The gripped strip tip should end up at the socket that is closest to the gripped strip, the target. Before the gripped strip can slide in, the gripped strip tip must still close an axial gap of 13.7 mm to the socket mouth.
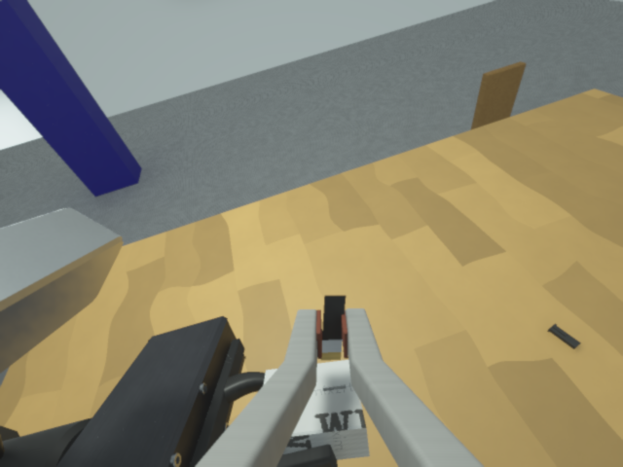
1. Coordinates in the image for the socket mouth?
x=334, y=387

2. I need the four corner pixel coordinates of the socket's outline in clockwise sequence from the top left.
x=323, y=387, x=345, y=384, x=345, y=387, x=323, y=390

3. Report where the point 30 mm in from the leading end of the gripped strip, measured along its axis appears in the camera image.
x=335, y=296

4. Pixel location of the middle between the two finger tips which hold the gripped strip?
x=331, y=321

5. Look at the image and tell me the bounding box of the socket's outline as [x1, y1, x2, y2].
[323, 384, 345, 390]

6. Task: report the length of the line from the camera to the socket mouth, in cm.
14.5 cm

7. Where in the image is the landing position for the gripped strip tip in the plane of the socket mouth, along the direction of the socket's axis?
x=334, y=384

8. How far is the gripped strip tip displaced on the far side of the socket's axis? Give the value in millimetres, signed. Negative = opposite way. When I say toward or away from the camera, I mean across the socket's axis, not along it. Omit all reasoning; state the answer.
2

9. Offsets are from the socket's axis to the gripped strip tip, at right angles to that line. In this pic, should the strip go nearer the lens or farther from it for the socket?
Nearer

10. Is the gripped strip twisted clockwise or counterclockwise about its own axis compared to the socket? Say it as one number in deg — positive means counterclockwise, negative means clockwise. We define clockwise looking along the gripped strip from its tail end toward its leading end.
4

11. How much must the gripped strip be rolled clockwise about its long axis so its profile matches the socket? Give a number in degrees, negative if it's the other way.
4

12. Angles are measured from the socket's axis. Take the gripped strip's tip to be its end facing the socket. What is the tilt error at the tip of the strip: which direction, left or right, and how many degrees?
Left, 10°

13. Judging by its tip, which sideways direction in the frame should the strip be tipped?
Right

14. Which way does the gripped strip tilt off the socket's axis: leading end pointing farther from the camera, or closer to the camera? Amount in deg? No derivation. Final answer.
closer, 1 deg
